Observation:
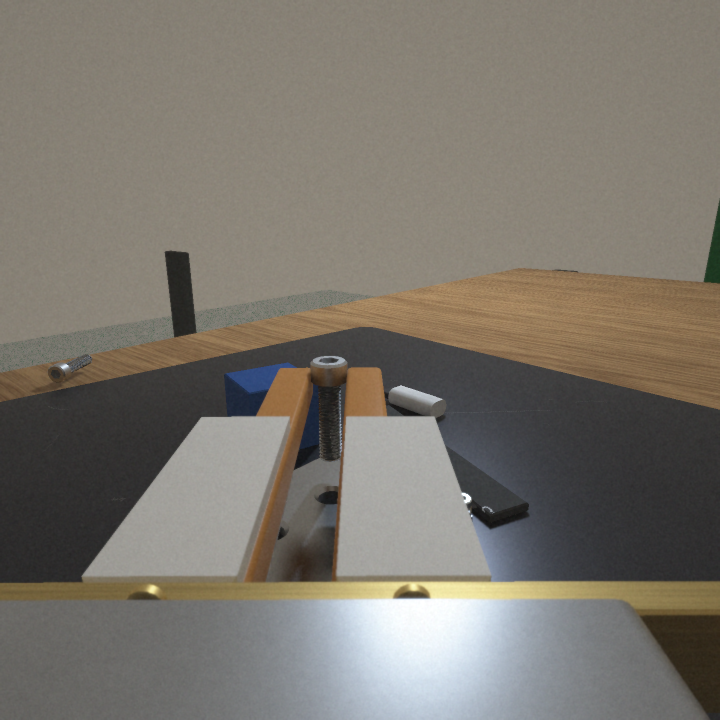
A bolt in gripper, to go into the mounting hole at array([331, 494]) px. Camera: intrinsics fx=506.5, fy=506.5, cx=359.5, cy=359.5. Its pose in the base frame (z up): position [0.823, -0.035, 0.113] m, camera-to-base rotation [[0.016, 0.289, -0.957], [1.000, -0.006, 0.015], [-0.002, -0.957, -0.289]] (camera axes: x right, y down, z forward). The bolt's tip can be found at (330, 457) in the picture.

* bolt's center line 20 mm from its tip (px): (329, 404)
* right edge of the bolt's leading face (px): (341, 456)
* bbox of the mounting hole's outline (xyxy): [318, 487, 344, 502]
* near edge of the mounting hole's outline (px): (331, 502)
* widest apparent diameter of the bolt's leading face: 21 px
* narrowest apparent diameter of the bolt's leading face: 10 px
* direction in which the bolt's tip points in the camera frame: [0.00, 0.96, 0.29]
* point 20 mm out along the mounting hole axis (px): (330, 440)
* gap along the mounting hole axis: 8 mm
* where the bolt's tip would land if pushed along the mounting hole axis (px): (331, 476)
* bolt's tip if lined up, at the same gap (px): (330, 474)

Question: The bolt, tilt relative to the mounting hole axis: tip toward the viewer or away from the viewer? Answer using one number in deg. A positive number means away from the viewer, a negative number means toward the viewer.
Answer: 0

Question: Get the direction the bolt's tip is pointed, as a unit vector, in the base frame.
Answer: [0.00, 0.00, -1.00]

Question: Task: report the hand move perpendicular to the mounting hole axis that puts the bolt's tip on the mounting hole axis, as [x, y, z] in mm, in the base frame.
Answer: [12.1, 0.5, 0.0]

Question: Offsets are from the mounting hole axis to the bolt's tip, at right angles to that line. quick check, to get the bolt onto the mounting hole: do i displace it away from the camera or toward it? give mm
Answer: toward the camera, 12 mm

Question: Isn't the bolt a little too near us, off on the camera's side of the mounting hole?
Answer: No

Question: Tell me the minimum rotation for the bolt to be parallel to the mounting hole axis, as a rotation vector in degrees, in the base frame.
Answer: [0, 0, 0]

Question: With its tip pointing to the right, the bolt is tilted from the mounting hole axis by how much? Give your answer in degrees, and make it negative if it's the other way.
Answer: 0

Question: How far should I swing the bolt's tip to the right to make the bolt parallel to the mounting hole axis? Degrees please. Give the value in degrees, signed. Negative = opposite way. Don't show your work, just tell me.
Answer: 0

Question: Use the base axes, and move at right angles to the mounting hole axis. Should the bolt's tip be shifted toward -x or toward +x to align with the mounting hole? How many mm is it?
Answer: 12 mm +x
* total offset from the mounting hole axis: 12 mm
